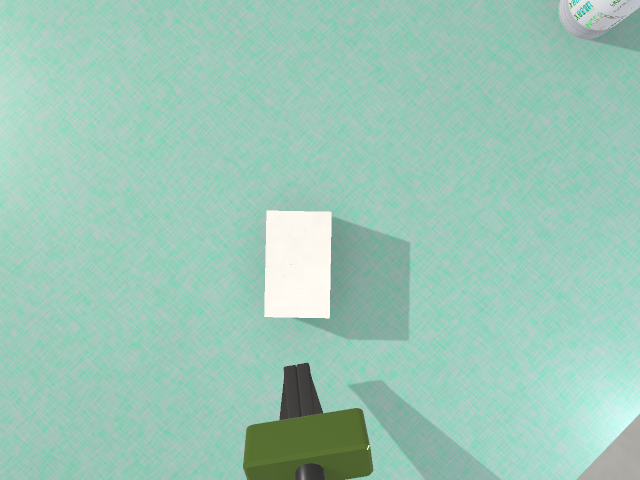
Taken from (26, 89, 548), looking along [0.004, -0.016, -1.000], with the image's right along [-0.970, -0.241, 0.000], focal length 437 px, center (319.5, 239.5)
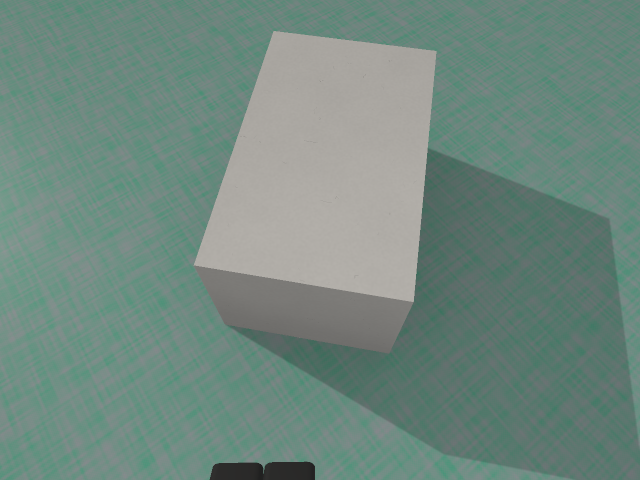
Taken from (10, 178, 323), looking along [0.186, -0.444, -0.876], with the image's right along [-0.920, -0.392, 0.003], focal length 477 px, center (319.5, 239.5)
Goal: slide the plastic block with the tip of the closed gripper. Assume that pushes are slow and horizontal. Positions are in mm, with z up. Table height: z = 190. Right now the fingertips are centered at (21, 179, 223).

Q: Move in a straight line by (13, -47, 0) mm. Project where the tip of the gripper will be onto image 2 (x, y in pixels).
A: (302, 251)

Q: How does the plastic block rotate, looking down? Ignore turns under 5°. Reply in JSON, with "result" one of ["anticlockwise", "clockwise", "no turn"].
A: {"result": "no turn"}
